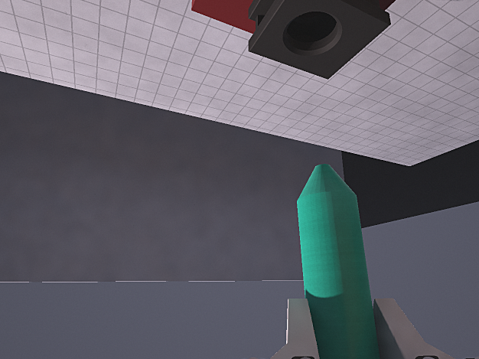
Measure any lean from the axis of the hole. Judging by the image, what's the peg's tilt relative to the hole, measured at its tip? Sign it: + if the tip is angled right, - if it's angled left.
-1.8°

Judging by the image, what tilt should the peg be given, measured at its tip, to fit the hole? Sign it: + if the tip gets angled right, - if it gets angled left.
1.8°

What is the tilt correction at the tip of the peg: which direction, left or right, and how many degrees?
Right, 1.8°
